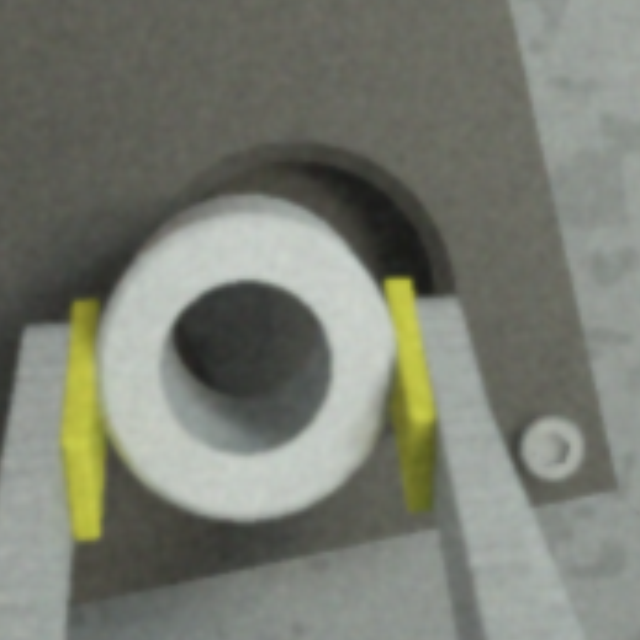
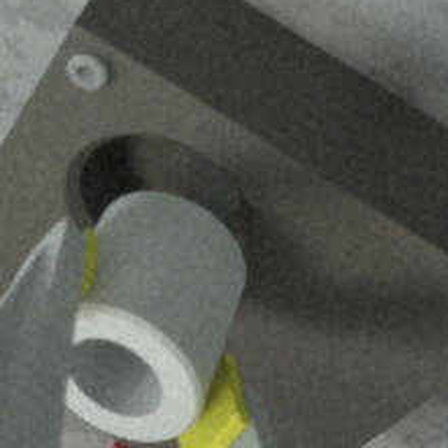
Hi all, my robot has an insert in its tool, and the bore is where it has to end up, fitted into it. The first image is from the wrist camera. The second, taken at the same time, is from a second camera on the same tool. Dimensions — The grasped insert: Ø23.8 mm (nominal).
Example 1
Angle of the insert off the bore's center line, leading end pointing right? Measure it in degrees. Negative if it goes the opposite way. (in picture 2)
5
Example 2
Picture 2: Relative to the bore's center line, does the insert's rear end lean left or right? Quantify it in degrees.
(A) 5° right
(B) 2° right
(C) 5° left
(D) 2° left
C
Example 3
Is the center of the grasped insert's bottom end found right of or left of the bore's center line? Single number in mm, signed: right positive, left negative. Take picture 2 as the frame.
4.4
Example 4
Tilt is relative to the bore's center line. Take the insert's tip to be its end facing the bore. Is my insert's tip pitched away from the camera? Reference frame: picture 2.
Yes.
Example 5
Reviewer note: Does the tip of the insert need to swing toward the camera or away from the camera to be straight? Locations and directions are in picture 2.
The tip needs to swing 2° toward the camera.
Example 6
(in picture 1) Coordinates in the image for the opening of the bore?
(294, 302)
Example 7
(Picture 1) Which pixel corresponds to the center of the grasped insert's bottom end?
(244, 322)
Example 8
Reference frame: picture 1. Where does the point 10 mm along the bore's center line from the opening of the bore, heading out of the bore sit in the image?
(289, 318)
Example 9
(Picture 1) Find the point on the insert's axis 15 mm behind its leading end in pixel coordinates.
(245, 350)
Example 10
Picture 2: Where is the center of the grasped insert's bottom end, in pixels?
(170, 254)
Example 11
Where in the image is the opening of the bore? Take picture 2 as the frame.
(155, 210)
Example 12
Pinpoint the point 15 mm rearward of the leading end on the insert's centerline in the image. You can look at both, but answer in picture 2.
(135, 330)
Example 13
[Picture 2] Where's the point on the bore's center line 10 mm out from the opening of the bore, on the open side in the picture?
(138, 258)
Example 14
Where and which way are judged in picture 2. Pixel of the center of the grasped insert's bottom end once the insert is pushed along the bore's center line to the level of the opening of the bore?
(179, 225)
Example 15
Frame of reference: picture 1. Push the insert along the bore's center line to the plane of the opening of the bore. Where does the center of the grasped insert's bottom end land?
(249, 312)
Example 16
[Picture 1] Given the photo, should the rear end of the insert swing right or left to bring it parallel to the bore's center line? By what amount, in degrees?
5° left
